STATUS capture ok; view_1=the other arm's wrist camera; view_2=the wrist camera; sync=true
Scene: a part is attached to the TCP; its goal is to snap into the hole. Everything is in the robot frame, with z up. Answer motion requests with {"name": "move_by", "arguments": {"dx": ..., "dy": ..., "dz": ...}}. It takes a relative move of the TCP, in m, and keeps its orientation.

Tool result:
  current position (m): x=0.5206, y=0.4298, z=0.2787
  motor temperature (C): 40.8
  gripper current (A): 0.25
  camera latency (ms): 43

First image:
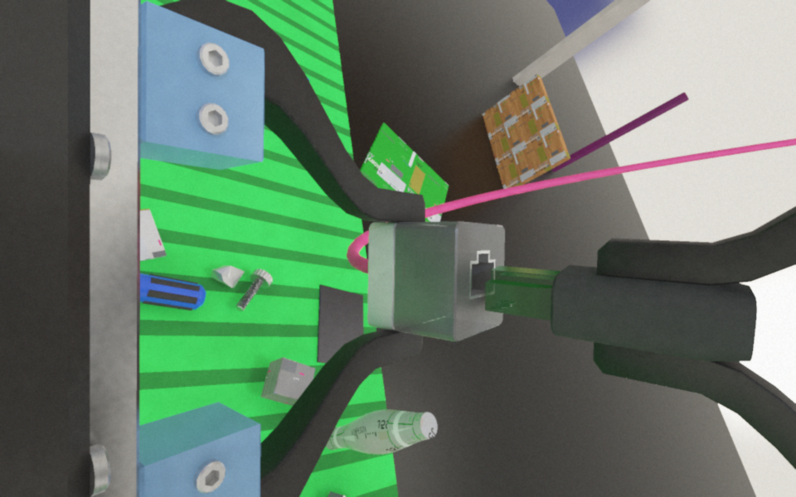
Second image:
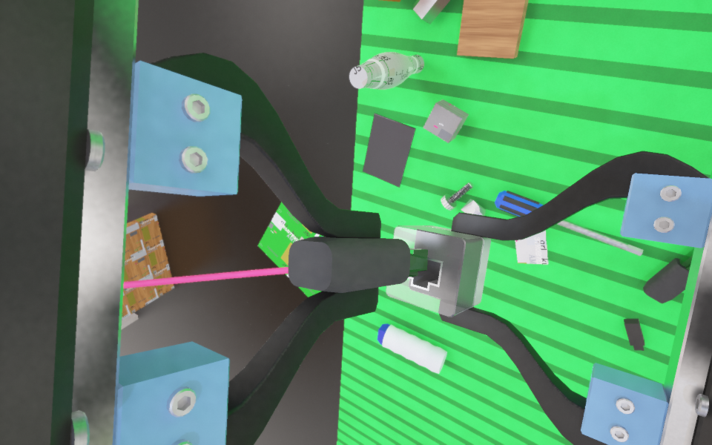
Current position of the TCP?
x=0.5206, y=0.4298, z=0.2787
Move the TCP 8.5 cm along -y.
{"name": "move_by", "arguments": {"dx": 0.0000, "dy": -0.0850, "dz": 0.0000}}
